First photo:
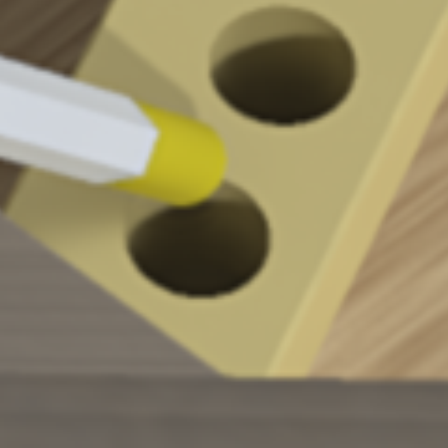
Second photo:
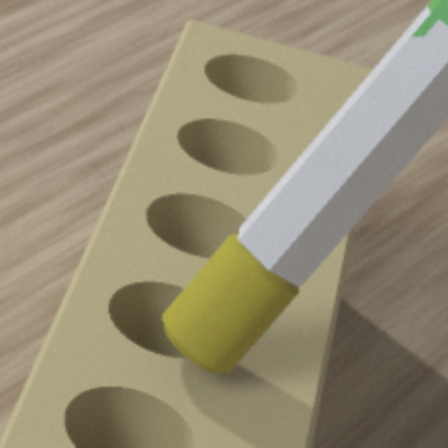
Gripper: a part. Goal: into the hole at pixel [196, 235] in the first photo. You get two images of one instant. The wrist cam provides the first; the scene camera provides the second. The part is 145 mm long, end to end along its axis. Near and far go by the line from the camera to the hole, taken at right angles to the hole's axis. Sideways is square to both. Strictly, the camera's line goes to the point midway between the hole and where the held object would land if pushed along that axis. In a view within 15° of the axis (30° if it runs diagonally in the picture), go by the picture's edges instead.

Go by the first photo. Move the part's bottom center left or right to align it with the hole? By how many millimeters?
right, 0.5 mm
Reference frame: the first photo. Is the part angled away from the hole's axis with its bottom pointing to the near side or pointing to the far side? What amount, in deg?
far side, 7 degrees
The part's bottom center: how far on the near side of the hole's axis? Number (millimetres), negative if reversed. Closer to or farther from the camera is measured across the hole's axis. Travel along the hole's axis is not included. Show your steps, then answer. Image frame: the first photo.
The first photo: bottom at [187, 162], hole at [196, 235]
The second photo: bottom at [191, 348], hole at [167, 318]
Let g be the gap along the axis, d the offset away from the first photo's camera, and s the offset to the right in the first photo
s ≈ -0.5 mm
In the first photo it looks 8.2 mm out along the axis: 0.27 g + 0.96 d = 8.2
In the second photo it looks -2.5 mm out along the axis: 0.81 g - 0.55 d - 0.22 s = -2.5
Solving: g = 2.2 mm, d = 7.9 mm
Final answer: -7.9
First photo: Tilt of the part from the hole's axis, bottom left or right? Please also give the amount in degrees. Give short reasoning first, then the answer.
Bottom at [187, 162]
30 mm back along its center line: [30, 116]
If it were straight, that would be at [182, 73]
The difference has a component of 154.7 px left
At about 10.76 px/mm, that's 154.7 / 10.76 = 14.4 mm
Its top leans asin(14.4 / 30) = 29° that way, so its bottom points right
Final answer: right, 29 degrees
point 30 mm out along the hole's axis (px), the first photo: [192, 154]
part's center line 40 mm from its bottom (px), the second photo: [413, 89]
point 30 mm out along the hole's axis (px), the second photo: [220, 112]
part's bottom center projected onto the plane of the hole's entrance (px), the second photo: [187, 362]
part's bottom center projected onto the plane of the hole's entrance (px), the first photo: [187, 168]
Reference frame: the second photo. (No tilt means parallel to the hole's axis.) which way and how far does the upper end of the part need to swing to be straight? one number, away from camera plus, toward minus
-18°
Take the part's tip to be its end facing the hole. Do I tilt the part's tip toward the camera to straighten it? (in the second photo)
No.
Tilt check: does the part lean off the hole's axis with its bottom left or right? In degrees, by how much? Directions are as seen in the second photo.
left, 24 degrees
